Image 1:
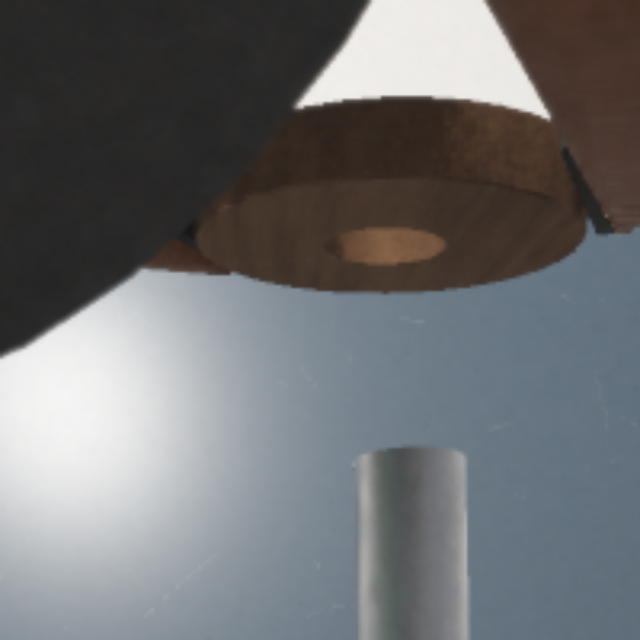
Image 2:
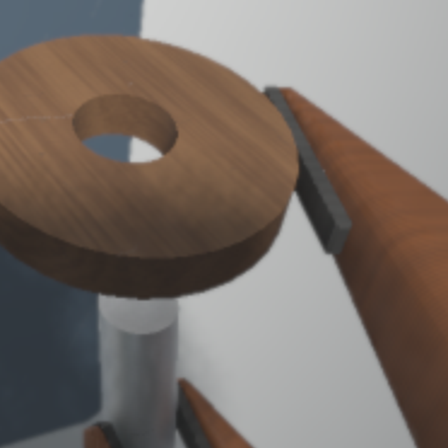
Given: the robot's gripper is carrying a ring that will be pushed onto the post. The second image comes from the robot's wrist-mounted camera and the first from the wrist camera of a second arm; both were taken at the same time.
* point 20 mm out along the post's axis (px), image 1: (406, 294)
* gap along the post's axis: 26.4 mm
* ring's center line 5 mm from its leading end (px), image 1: (386, 204)
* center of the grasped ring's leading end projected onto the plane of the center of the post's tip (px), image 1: (388, 463)
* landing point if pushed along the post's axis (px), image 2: (121, 302)
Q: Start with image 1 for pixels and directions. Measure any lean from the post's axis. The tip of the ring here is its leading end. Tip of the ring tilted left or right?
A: Left
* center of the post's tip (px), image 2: (138, 302)
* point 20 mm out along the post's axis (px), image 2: (137, 202)
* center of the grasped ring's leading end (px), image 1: (384, 247)
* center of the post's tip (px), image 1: (409, 460)
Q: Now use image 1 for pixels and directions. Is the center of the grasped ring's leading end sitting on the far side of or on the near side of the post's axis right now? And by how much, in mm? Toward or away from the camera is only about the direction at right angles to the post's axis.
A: 0.9 mm to the far side
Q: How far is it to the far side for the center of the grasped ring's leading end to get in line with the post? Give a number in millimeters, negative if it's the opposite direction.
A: -0.9
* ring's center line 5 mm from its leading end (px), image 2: (122, 141)
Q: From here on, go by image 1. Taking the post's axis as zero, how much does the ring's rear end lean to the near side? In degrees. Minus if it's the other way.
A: 9.0
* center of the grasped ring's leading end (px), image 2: (118, 167)
